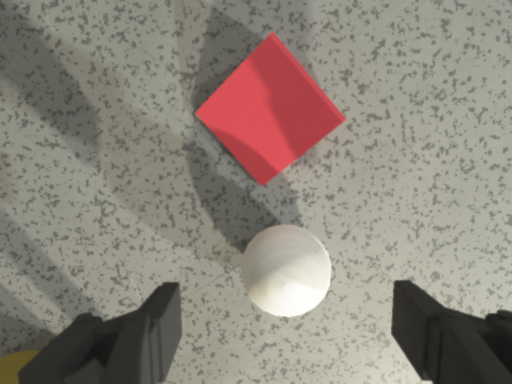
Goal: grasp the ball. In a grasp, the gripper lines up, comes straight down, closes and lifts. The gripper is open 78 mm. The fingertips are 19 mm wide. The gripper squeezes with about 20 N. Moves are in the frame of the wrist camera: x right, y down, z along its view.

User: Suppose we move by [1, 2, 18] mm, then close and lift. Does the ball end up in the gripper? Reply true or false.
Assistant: true
